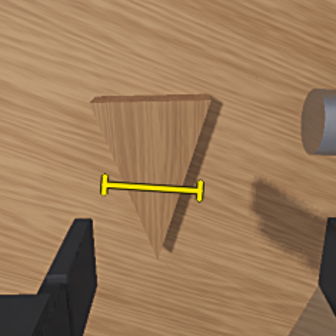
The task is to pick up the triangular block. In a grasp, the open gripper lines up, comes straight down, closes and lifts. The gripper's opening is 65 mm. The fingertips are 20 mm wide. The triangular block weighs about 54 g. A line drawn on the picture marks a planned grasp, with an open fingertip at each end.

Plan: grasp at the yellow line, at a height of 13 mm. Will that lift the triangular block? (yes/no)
yes
